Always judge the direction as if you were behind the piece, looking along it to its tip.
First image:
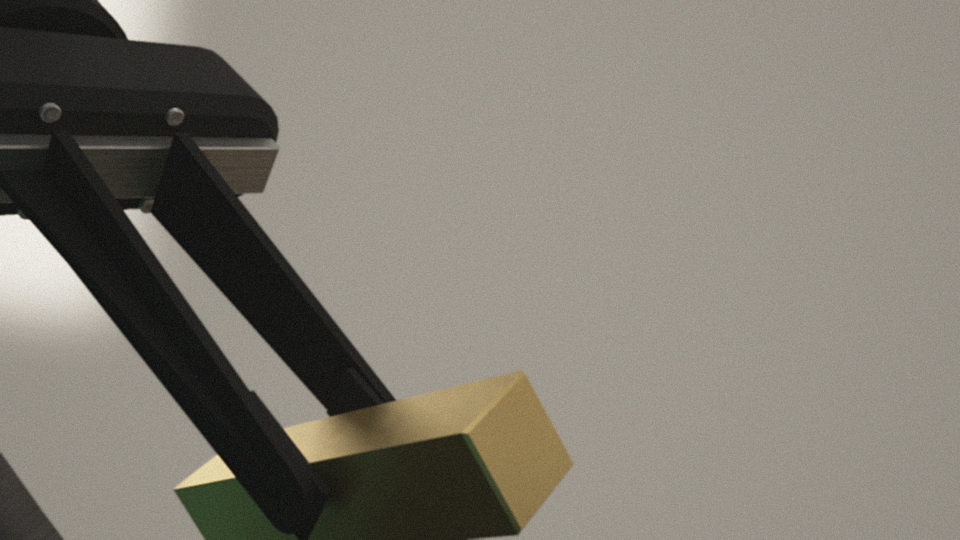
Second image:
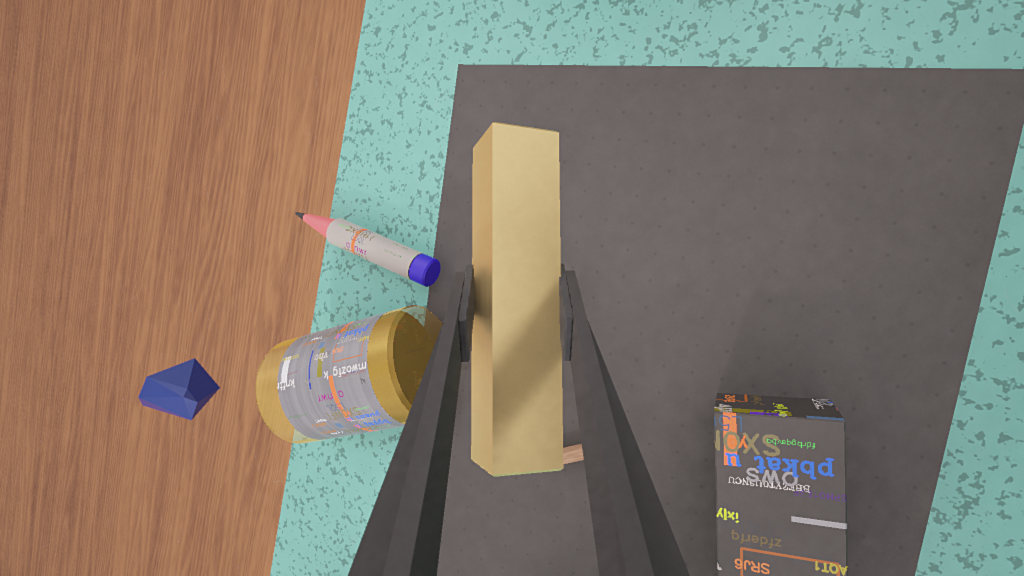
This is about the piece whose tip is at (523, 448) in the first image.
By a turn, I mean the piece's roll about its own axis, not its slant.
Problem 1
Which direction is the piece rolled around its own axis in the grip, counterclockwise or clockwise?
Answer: Clockwise
